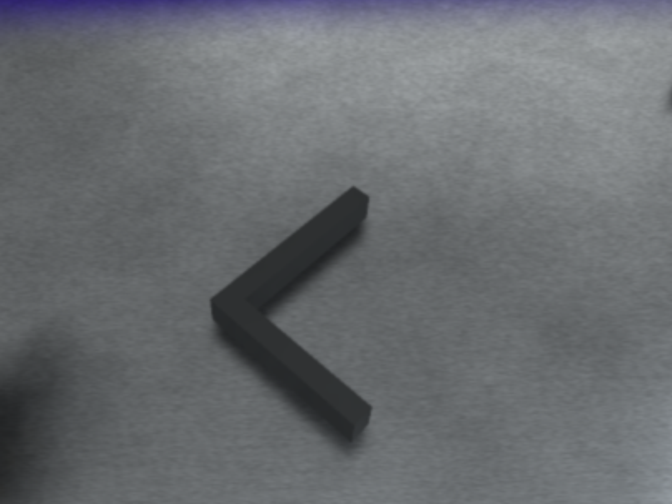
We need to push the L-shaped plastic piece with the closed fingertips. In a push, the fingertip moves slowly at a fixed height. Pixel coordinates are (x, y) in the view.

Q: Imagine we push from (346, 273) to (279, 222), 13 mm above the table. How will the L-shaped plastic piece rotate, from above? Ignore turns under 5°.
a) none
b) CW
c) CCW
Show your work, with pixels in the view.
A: In the view, it goes mostly left.
The center of mass is at (294, 299).
The push's line passes above the center of mass.
Pushing left, above the center of mass, turns it counterclockwise.
Answer: c
